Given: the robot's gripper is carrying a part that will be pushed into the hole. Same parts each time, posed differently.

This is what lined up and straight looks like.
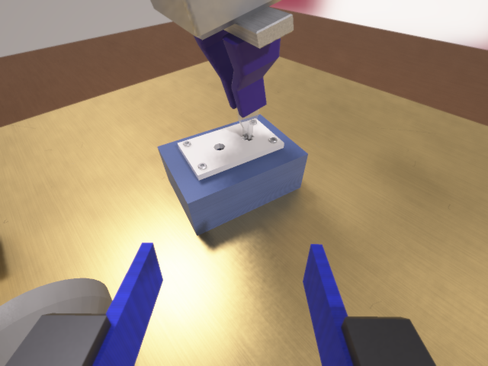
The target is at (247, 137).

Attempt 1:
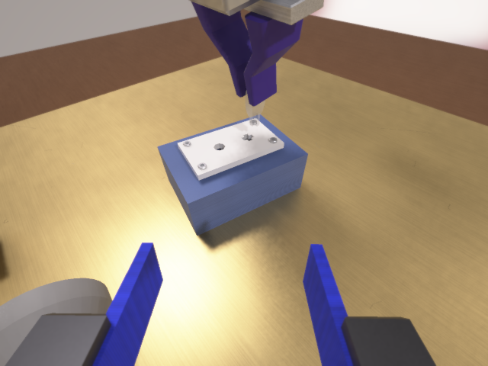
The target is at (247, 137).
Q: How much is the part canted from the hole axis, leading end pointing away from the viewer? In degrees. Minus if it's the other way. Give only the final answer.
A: 0
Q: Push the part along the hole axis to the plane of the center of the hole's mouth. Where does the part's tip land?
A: (254, 136)

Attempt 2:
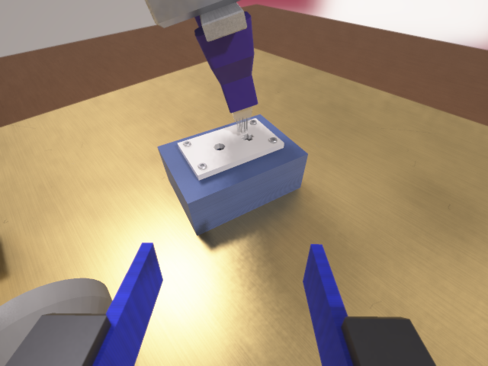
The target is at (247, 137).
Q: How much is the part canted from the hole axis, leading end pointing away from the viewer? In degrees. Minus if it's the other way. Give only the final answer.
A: 0
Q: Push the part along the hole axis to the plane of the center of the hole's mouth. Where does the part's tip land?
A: (242, 135)

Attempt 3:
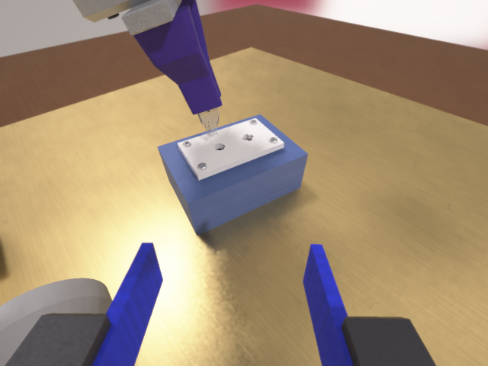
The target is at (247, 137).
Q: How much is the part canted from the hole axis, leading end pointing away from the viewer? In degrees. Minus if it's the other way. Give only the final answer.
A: 0
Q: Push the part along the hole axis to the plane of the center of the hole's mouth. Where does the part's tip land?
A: (213, 143)

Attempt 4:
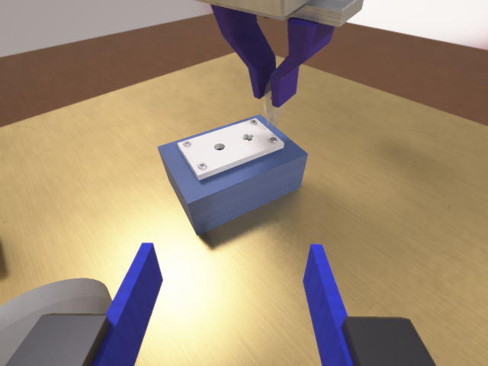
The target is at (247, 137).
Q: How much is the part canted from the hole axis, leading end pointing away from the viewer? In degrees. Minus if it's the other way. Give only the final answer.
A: 0
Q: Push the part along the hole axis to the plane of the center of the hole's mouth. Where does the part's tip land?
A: (271, 132)

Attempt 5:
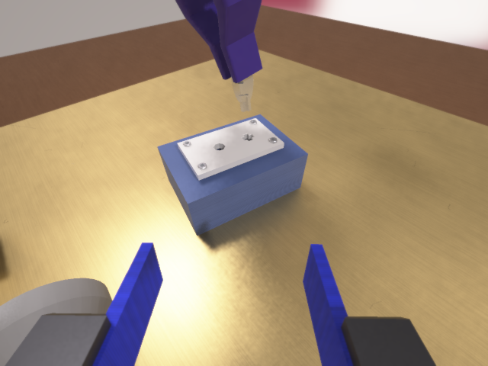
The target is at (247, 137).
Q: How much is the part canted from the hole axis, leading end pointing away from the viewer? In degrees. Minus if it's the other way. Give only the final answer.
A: -11
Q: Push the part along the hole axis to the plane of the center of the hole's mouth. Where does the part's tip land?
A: (246, 137)

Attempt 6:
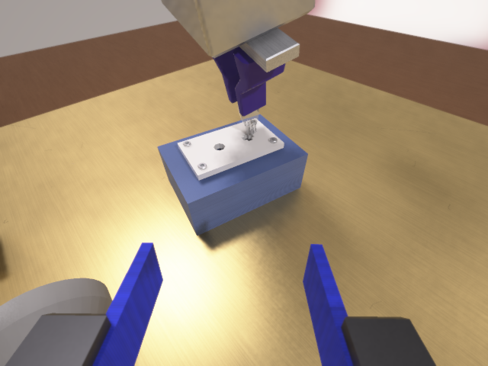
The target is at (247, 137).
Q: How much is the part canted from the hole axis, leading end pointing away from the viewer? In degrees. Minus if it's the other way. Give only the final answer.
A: -11
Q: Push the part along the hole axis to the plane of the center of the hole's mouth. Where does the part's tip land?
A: (251, 133)

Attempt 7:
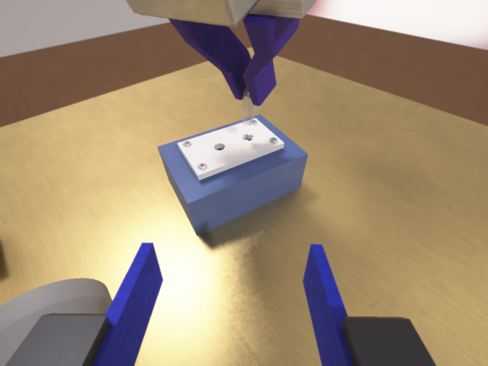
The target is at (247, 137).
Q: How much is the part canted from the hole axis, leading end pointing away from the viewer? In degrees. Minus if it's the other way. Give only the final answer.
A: -1
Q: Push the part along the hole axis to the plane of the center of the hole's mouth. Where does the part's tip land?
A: (246, 141)
